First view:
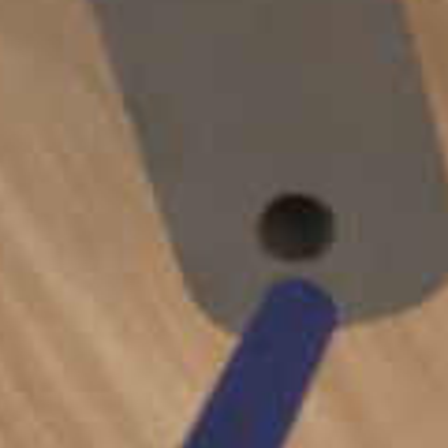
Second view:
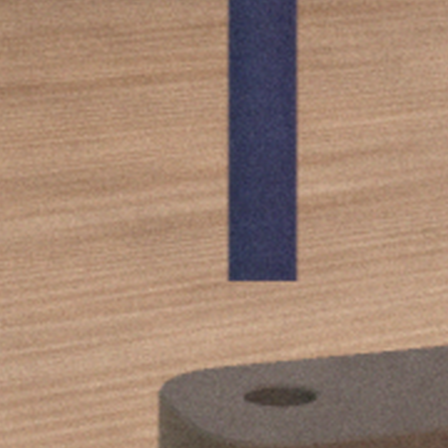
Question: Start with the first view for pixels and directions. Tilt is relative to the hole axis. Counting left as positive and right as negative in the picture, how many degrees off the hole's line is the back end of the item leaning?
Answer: 15°
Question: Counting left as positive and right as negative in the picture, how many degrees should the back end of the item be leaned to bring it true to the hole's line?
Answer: -15°
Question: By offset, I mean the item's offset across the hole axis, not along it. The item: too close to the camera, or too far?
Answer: Too far
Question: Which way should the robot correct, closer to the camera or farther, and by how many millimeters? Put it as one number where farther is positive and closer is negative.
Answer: -2.2 mm
